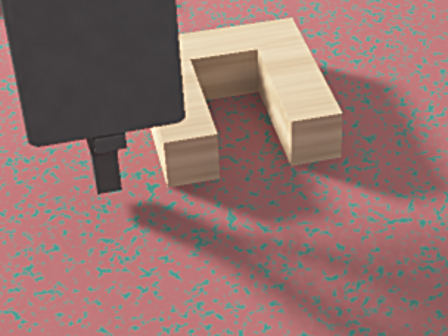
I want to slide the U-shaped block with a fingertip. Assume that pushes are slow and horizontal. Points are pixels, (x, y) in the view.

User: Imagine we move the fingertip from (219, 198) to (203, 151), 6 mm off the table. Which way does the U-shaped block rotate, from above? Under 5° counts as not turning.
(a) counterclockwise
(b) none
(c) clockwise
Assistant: c
